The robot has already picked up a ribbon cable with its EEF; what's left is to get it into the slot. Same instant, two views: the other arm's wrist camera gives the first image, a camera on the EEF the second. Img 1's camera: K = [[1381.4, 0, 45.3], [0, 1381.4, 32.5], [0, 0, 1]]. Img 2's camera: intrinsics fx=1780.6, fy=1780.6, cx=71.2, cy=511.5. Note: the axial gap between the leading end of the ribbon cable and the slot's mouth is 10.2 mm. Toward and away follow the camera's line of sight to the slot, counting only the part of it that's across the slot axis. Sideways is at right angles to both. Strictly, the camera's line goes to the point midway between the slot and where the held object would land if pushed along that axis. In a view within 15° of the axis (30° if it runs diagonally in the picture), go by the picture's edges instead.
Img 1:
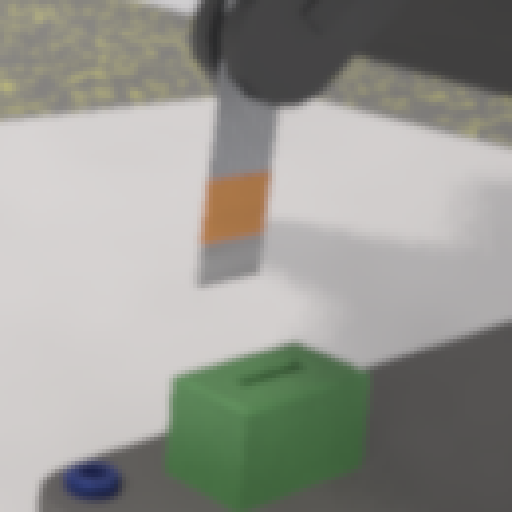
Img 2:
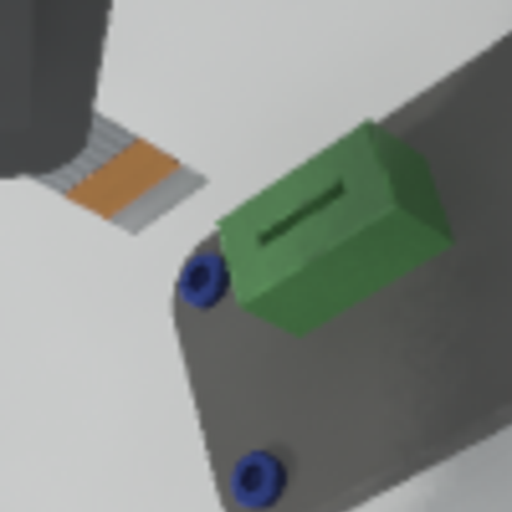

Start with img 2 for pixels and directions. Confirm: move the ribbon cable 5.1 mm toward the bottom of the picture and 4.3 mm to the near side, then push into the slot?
Not yet. That move goes the wrong way. Swing the ribbon cable's rear end 2 degrees to the far side, pivoting on its tip. Twist it 3 degrees clockwise, as seen from its rear end. Shift the ribbon cable 5.1 mm toward the top of the picture and 4.3 mm to the near side. Then guide it straight in.
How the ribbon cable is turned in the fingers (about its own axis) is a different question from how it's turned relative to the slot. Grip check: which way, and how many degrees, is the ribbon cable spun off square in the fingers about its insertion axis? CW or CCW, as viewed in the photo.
CCW 13°
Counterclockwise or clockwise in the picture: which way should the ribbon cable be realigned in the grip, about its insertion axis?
clockwise
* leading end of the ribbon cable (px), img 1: (227, 279)
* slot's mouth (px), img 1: (272, 372)
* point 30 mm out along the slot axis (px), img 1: (297, 64)
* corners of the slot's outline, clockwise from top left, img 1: (234, 379), (299, 360), (309, 364), (245, 384)
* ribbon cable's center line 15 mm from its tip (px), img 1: (246, 120)
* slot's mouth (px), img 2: (300, 212)
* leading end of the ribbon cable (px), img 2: (170, 206)
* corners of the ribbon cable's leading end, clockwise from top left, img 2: (133, 230), (206, 177), (209, 183), (134, 235)
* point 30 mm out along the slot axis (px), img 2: (75, 79)
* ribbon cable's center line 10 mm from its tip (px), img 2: (98, 165)
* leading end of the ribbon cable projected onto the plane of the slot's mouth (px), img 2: (240, 245)
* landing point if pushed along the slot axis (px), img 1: (219, 384)
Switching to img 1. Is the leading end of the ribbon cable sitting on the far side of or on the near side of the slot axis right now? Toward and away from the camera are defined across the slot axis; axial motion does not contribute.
near side
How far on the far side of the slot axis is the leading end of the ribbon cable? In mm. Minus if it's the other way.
-4.6
